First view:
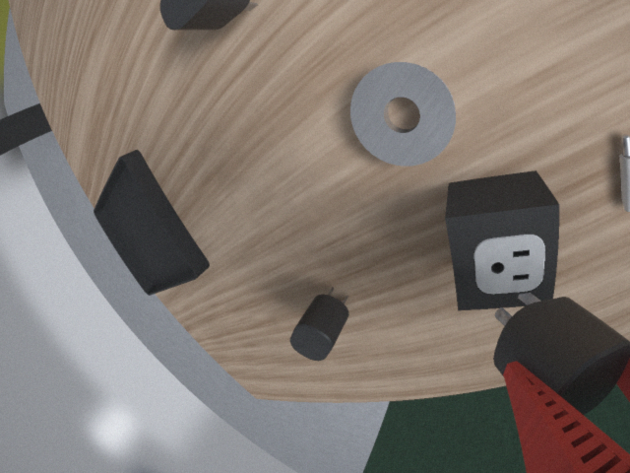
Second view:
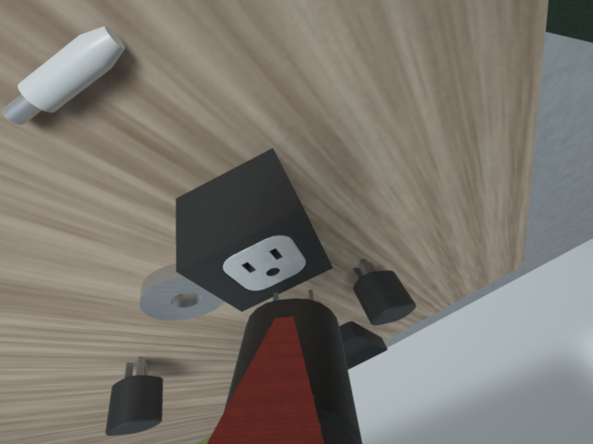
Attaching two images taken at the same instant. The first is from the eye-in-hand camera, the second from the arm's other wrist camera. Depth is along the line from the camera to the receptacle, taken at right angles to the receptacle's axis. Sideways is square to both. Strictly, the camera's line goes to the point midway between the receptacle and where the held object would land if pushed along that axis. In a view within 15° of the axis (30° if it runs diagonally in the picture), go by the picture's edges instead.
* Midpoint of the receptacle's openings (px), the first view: (510, 266)
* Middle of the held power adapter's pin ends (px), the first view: (510, 310)
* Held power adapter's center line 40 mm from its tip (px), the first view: (575, 370)
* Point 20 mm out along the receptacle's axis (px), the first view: (514, 296)
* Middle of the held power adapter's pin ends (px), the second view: (295, 308)
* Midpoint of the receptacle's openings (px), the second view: (267, 266)
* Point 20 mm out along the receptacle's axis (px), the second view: (280, 309)
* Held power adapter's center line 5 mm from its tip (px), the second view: (295, 318)
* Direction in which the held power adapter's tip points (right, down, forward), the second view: [0.01, -0.37, 0.93]
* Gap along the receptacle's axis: 22 mm
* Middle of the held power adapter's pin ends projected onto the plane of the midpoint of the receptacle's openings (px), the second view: (280, 262)
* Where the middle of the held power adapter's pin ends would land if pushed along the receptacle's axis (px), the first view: (506, 277)
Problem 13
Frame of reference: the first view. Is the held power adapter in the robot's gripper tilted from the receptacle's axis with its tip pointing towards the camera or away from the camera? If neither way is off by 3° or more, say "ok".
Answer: Away
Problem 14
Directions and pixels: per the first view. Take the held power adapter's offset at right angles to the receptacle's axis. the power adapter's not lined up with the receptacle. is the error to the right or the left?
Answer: to the left
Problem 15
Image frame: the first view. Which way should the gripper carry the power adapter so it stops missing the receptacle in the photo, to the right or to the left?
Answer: It should carry it to the right.
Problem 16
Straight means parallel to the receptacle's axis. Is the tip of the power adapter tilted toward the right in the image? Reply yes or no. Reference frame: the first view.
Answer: no
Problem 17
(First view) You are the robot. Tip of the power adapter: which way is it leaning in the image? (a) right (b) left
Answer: b
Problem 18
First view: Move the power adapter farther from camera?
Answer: No
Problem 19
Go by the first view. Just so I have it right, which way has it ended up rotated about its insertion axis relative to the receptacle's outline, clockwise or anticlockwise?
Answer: Clockwise
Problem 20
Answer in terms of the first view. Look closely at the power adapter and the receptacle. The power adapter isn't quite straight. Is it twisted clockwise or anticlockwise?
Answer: clockwise
